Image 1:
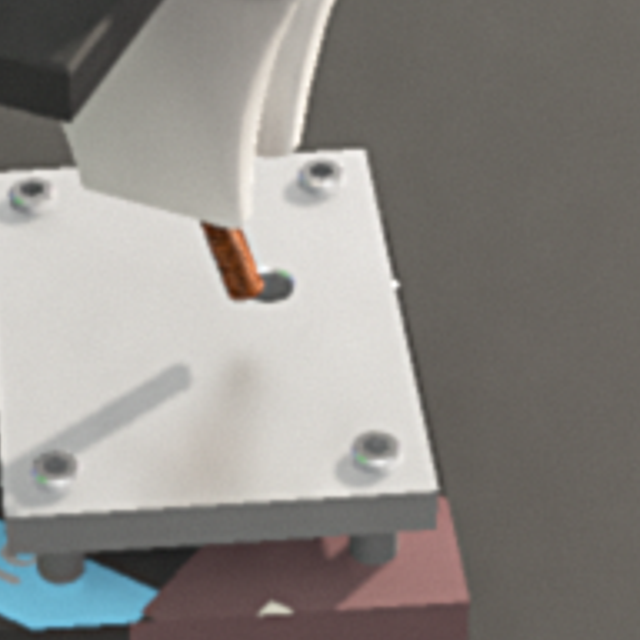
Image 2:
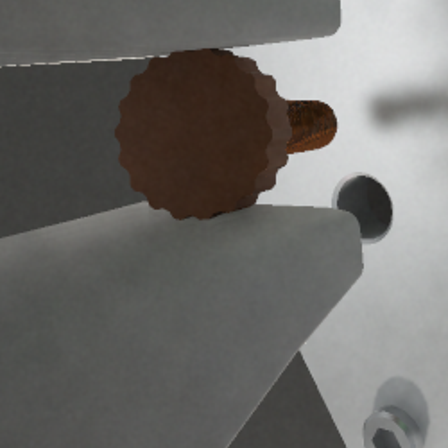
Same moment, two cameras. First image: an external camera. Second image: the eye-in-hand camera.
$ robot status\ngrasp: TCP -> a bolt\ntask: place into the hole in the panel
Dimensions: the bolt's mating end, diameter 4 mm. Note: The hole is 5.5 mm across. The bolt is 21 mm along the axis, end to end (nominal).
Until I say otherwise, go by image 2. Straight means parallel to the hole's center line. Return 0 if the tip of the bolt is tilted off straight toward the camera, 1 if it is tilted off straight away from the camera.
1
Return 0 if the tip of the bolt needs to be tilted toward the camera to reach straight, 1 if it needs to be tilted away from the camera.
0
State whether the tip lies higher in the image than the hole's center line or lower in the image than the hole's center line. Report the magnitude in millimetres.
Higher, 7.6 mm
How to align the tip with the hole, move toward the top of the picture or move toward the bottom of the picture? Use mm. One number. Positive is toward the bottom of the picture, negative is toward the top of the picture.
7.6
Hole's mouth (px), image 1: [268, 284]
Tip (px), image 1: [245, 290]
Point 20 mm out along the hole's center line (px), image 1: [268, 134]
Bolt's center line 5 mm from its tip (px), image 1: [231, 253]
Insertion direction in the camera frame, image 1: [0.07, 0.79, 0.61]
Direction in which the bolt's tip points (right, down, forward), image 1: [0.35, 0.78, 0.52]
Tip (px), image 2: [314, 125]
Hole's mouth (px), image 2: [361, 208]
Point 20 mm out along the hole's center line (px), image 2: [196, 270]
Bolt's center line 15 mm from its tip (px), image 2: [235, 130]
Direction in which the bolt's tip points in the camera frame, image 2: [0.32, 0.02, 0.95]
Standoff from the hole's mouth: 5.0 mm
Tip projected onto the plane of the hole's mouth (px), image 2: [349, 118]
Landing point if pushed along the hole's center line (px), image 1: [246, 327]
